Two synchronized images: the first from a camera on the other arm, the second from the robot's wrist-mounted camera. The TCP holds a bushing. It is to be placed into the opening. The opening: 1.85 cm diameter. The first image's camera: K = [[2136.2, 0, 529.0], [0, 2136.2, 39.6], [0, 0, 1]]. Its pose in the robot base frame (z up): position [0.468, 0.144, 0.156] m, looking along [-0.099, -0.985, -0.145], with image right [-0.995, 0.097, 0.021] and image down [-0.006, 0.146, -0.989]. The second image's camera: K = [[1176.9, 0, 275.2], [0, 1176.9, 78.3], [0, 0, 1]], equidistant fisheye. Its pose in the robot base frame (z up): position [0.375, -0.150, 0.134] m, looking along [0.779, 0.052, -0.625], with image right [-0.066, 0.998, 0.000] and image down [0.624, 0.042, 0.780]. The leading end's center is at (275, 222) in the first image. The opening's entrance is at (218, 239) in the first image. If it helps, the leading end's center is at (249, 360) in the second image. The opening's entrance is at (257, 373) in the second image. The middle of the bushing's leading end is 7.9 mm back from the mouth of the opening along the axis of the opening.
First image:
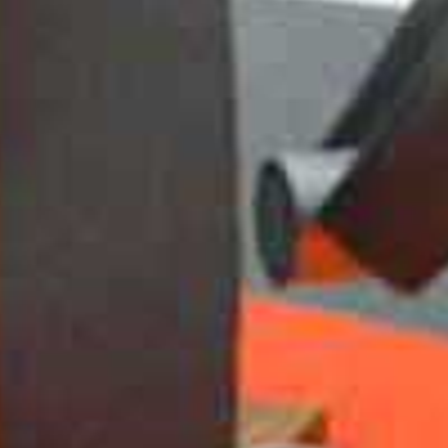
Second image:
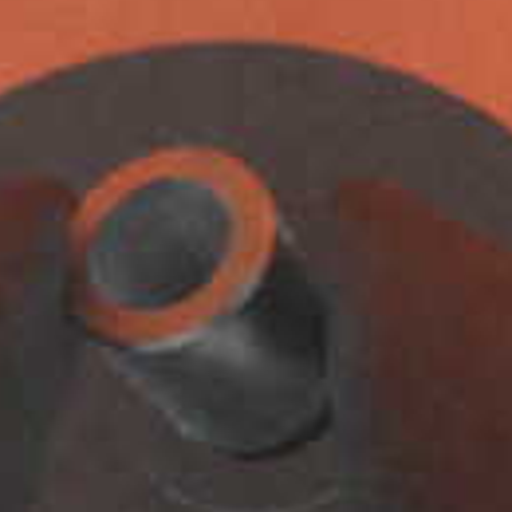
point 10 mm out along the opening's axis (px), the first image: (291, 237)
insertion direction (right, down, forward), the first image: [-0.97, 0.01, -0.24]
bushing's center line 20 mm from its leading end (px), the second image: (169, 256)
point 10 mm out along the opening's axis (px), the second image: (247, 329)
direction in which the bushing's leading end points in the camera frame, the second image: [0.30, 0.60, 0.74]
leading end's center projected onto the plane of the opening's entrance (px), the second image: (257, 393)
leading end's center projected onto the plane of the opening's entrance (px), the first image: (218, 224)

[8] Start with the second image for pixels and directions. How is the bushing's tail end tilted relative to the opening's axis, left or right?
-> left

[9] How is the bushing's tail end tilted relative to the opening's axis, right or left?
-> left

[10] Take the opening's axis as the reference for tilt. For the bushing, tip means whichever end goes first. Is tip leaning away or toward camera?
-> toward

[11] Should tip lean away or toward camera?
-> away

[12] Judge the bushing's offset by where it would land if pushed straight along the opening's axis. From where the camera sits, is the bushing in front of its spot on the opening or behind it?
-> in front

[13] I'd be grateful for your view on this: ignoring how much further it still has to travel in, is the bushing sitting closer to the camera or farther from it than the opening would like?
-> closer

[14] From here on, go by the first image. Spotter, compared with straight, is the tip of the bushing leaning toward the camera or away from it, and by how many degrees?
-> Toward the camera, 12°

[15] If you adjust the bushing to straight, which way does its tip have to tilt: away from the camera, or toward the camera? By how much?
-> Away from the camera, 12 degrees

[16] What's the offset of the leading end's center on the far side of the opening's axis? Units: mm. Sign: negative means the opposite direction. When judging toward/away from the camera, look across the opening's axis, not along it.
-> -0.6
